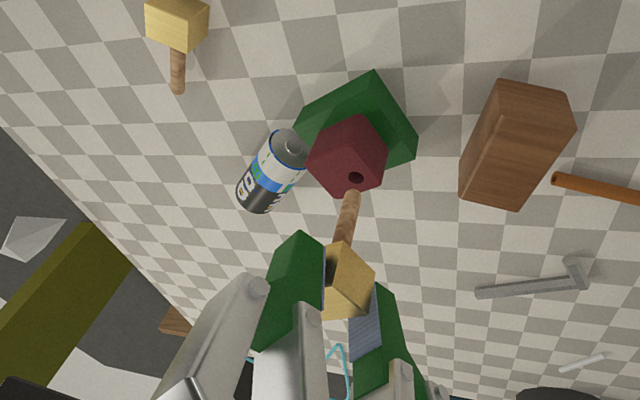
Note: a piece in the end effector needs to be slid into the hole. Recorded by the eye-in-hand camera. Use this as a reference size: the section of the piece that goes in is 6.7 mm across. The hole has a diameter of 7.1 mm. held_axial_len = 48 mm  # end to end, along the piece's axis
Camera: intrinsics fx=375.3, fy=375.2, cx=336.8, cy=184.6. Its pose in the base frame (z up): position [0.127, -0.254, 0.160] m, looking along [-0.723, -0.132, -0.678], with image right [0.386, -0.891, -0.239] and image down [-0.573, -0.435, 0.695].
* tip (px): [354, 191]
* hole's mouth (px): [355, 177]
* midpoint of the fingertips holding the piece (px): [337, 273]
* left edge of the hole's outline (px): [347, 175]
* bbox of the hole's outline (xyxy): [347, 171, 363, 183]
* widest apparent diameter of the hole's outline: 17 px
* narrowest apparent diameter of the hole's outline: 12 px
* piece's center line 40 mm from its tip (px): [332, 282]
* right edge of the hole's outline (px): [363, 180]
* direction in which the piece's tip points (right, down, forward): [0.21, -0.71, 0.68]
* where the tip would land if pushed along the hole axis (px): [361, 168]

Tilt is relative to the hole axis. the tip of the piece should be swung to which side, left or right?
right

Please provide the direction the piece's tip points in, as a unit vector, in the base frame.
[0.00, 0.04, -1.00]

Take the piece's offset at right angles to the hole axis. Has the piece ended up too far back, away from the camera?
No

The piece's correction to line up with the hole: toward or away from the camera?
Away

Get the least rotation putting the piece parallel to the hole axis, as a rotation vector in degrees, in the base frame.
[-2, 0, 0]

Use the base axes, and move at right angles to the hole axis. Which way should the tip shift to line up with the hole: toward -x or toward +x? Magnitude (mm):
-x, 6.2 mm

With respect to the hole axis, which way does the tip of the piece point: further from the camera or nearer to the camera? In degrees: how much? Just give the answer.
0°
